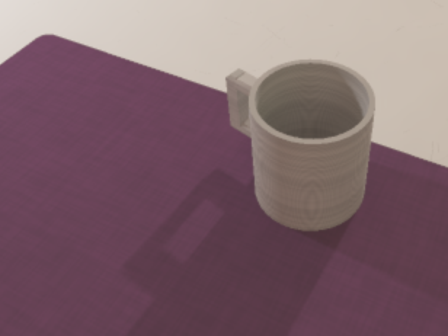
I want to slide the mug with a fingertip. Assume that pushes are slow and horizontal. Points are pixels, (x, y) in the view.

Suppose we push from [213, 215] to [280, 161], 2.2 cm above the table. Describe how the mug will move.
It slides, and turns clockwise by about 10° (seen from above).
